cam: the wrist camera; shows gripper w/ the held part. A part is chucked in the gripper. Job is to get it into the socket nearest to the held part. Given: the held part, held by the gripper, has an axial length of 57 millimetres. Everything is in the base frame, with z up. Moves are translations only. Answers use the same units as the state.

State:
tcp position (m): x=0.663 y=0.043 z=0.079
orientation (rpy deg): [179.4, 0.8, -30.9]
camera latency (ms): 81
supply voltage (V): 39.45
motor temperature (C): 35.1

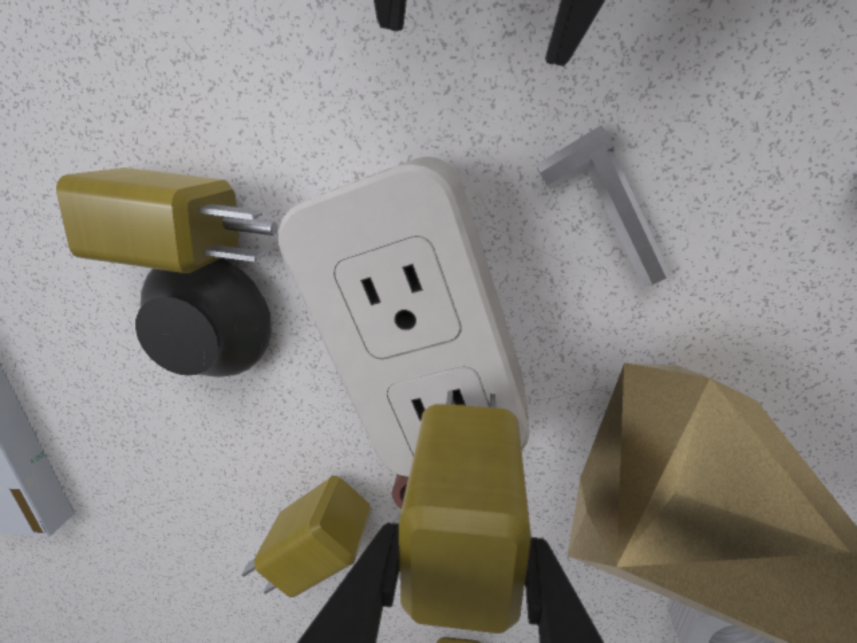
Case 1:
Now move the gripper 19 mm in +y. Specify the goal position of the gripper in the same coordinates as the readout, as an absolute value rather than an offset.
x=0.663 y=0.062 z=0.079
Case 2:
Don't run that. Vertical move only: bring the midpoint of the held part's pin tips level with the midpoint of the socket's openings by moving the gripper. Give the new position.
x=0.663 y=0.043 z=0.079
